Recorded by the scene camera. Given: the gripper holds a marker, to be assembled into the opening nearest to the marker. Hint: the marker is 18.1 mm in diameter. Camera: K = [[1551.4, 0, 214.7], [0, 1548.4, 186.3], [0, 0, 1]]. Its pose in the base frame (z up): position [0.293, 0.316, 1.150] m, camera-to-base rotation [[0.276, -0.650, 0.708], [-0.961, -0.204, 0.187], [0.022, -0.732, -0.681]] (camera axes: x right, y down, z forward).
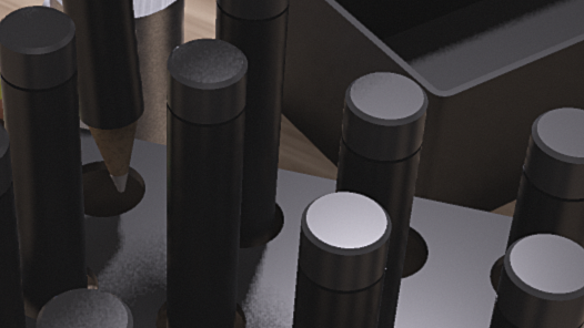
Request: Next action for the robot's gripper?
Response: Tilt the marker's top 4 degrees to the right and 5 degrees toward the viewer, pivoting on its leading end. Move the marker 5 mm to the left and 5 mm away from the viewer. Then guide it straight in.

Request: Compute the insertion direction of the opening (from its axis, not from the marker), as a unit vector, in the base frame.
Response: [0.00, 0.00, -1.00]

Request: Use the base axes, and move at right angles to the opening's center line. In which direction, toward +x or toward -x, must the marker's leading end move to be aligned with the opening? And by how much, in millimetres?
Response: 3 mm +x

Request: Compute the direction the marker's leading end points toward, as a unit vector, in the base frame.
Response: [-0.05, -0.10, -0.99]

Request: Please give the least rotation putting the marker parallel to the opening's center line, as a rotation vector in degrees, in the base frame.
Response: [6, -3, 0]
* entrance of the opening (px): (104, 188)
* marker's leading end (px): (121, 190)
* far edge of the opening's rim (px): (103, 160)
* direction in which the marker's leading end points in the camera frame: [0.06, 0.78, 0.62]
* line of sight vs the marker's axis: 52 degrees
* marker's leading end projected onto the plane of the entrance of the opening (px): (121, 199)
